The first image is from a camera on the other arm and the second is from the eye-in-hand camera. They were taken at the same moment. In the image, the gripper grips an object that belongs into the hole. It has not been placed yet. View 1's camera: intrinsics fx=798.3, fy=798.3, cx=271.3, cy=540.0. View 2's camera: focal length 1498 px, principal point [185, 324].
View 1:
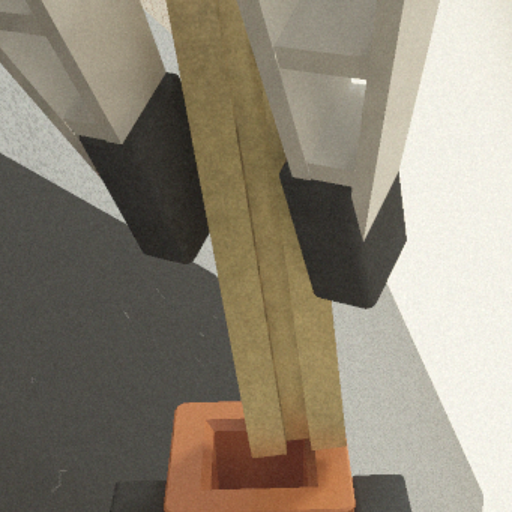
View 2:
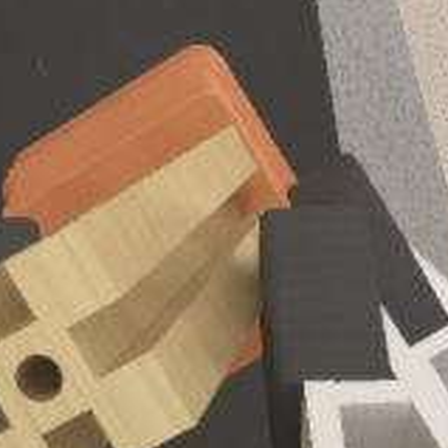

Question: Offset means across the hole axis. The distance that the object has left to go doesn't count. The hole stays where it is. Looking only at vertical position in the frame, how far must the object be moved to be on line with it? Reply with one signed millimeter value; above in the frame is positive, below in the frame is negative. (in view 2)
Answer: -5.8 mm
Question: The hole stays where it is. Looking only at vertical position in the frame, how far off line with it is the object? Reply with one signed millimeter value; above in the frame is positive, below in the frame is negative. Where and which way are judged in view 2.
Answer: +5.8 mm
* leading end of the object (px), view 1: [298, 429]
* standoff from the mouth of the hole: 2.2 mm
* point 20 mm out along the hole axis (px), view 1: [254, 344]
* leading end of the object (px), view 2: [208, 218]
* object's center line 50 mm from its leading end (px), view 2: [108, 312]
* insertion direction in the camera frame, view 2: [-0.02, -0.28, 0.96]
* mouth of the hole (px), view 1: [258, 451]
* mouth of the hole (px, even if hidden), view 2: [170, 265]
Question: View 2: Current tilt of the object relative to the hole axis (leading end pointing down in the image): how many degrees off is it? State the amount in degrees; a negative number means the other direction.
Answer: +3
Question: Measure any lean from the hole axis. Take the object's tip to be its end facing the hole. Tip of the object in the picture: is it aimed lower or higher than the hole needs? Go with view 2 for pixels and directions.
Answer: lower
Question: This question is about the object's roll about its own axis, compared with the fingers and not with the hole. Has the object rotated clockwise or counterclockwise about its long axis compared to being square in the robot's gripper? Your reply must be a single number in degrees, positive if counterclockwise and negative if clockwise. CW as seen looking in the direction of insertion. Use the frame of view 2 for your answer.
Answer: +29
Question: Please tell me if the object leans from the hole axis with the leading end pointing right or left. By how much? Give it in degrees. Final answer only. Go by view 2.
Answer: right, 11 degrees
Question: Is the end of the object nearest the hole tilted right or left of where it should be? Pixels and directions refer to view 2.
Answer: right
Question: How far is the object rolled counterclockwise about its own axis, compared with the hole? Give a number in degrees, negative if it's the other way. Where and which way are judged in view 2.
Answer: -1
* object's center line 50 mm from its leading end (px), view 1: [248, 85]
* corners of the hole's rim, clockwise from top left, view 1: [213, 424], [303, 422], [308, 481], [209, 483]
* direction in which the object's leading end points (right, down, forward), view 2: [0.17, -0.21, 0.96]
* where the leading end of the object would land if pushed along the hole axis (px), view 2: [207, 214]
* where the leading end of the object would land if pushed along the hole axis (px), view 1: [298, 440]
